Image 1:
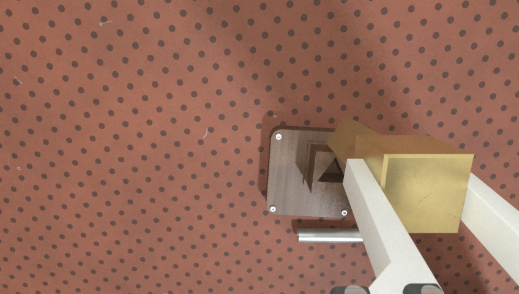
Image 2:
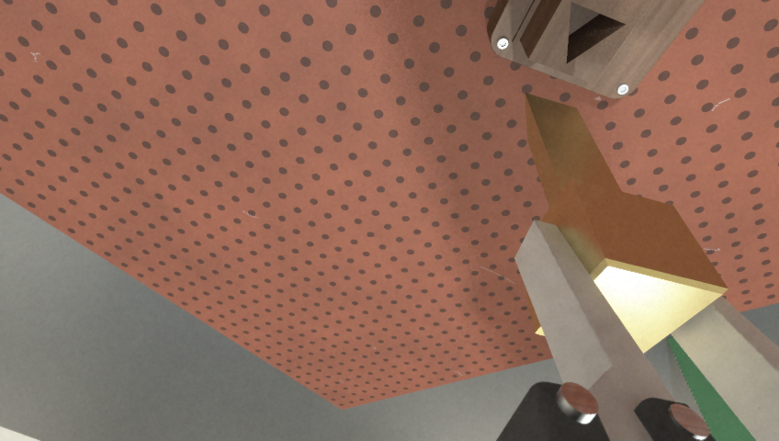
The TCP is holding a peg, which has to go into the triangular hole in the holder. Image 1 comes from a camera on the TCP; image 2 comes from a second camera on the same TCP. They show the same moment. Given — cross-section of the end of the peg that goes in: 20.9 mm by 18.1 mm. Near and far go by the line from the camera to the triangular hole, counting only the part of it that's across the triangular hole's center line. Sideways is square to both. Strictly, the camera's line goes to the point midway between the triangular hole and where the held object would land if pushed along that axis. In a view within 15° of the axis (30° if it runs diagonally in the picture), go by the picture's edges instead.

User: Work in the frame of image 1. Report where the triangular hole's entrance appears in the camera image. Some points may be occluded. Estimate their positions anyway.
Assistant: [333, 174]
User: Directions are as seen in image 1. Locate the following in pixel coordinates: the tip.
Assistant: [342, 133]
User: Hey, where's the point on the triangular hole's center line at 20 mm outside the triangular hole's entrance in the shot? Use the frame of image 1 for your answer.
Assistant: [341, 185]
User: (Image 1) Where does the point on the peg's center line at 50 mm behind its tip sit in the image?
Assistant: [373, 157]
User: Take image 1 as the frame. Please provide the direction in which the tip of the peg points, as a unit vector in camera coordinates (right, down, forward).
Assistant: [0.00, -0.27, 0.96]
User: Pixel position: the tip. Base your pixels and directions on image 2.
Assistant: [542, 113]
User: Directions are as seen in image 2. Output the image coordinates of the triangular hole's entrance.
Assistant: [587, 31]
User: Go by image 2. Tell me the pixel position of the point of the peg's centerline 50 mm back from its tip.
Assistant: [576, 196]
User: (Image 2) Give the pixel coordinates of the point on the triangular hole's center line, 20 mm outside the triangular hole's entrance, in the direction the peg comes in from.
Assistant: [605, 53]
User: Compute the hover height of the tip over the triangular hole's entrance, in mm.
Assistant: 6.4 mm
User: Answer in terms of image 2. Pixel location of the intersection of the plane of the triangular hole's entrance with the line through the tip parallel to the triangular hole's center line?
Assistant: [538, 105]
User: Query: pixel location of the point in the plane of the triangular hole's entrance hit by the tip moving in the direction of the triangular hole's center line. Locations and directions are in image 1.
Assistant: [340, 131]
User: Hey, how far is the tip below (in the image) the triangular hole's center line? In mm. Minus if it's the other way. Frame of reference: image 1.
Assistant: -29.6
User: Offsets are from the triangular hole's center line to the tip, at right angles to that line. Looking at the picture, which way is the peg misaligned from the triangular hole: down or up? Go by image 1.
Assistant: Up
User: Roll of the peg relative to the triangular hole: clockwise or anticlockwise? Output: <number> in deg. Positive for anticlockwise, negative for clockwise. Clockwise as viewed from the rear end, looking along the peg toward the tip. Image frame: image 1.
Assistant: +3
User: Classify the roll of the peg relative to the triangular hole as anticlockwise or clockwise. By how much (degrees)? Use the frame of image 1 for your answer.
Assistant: Anticlockwise, 3 deg
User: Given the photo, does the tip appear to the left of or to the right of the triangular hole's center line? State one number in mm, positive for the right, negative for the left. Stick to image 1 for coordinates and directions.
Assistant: +2.3
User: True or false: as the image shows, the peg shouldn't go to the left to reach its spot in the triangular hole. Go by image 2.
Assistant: True
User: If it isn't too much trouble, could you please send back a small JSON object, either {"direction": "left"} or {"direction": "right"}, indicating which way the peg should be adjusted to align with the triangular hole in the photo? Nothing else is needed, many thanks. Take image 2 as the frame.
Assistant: {"direction": "right"}
